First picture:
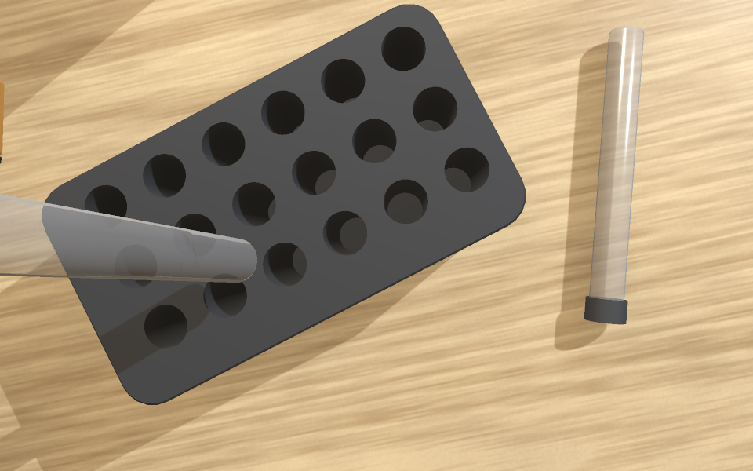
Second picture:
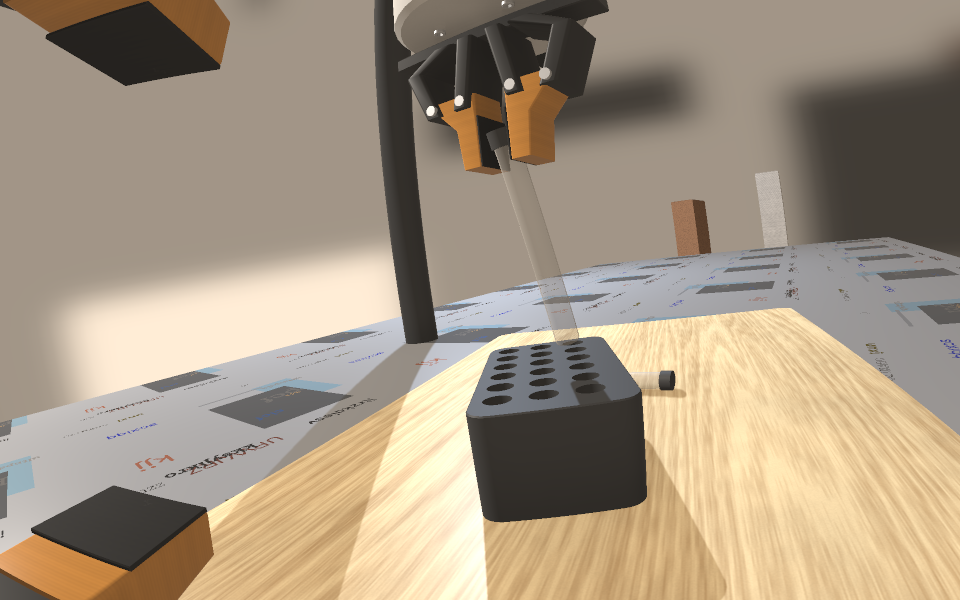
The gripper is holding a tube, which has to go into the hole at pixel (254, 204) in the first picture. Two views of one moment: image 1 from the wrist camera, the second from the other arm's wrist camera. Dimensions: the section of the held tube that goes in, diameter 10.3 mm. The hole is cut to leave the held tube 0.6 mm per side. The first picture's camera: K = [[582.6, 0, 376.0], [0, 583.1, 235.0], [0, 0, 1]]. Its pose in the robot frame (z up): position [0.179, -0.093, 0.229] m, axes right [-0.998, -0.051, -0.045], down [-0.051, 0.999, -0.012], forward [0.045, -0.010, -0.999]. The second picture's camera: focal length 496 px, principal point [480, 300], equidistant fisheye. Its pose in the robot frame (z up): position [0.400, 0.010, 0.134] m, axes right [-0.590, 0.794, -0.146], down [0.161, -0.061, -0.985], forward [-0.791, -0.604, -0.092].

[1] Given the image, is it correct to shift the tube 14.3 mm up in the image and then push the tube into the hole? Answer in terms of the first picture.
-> No. Tilt the tube's back end 11 degrees right and 5 degrees down in the image, pivoting on its leading end. Then make that move, and guide it straight in.
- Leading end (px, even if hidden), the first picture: [239, 260]
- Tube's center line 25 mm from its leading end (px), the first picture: [179, 254]
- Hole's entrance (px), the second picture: [542, 371]
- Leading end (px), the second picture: [568, 341]
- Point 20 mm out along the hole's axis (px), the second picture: [536, 327]
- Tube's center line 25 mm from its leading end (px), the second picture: [551, 286]
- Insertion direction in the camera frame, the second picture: [0.15, 0.99, 0.09]
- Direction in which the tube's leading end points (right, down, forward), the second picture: [0.32, 0.93, 0.21]
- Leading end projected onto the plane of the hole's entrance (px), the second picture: [571, 371]
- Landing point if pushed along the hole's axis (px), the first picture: [253, 259]
